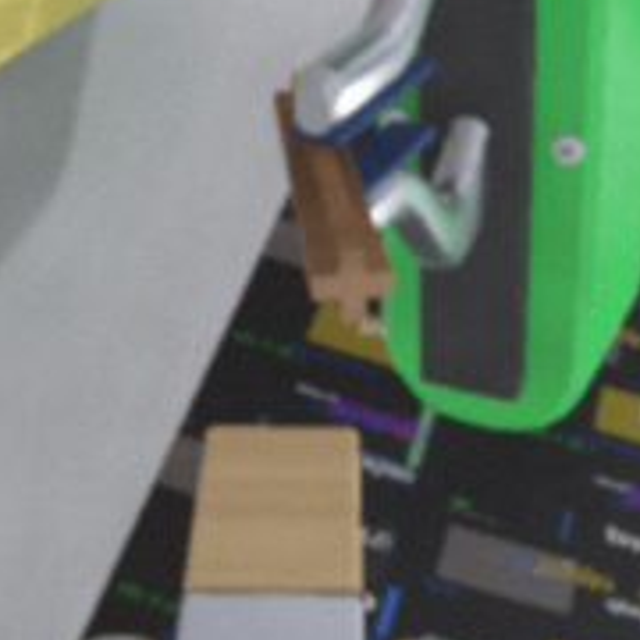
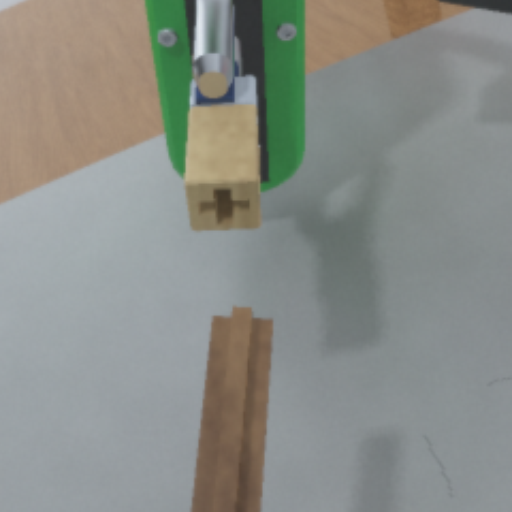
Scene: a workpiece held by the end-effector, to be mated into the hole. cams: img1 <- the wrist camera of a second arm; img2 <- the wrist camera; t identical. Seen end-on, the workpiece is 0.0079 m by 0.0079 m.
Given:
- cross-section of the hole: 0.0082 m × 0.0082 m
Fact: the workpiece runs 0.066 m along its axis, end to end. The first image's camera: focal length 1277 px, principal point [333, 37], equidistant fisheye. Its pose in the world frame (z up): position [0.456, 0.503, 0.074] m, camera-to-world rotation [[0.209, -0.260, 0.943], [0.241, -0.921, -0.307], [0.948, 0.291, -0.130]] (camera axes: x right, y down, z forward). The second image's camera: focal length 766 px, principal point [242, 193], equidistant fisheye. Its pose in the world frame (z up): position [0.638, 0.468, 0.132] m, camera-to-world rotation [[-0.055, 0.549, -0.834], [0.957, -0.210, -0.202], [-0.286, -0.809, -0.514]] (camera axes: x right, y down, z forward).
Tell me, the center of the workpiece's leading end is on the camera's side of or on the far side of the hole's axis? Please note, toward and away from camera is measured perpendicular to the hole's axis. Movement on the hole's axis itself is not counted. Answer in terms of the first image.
camera's side
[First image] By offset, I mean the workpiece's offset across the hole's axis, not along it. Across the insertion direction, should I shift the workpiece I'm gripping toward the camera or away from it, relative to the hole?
I should shift it away from the camera.
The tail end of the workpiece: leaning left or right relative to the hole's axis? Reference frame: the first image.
left
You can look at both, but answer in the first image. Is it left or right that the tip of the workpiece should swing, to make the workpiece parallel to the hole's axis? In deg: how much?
left, 5.7°
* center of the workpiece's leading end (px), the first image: [352, 286]
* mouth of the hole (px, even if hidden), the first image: [283, 483]
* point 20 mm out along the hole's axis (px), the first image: [290, 350]
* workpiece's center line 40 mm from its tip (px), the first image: [316, 154]
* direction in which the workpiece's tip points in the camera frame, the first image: [0.10, 0.23, -0.97]
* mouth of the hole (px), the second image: [223, 207]
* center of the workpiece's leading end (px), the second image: [242, 322]
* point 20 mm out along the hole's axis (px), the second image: [222, 308]
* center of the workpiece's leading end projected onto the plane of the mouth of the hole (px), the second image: [241, 180]
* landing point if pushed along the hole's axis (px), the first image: [357, 451]
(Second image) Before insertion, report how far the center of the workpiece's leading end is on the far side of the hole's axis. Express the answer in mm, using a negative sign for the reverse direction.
-6
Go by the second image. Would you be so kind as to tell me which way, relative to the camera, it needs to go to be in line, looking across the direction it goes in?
Away from the camera
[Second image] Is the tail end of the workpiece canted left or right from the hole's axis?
left
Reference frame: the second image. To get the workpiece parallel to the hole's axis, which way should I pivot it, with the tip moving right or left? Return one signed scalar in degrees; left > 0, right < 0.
+4.7
